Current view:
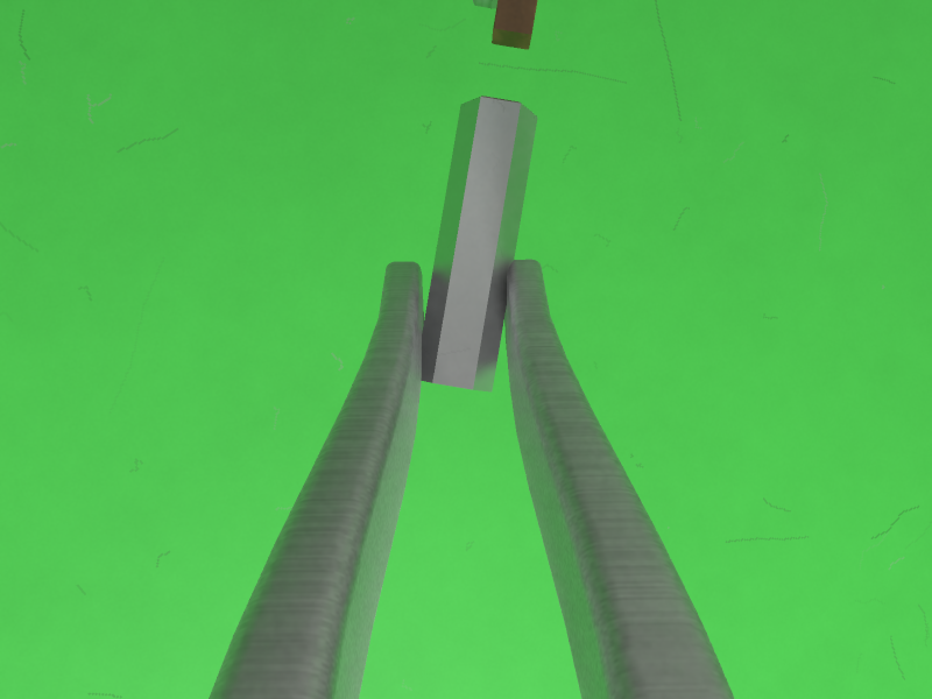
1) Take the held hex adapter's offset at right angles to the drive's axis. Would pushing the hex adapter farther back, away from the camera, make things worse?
Yes
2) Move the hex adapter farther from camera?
No
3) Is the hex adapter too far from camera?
Yes
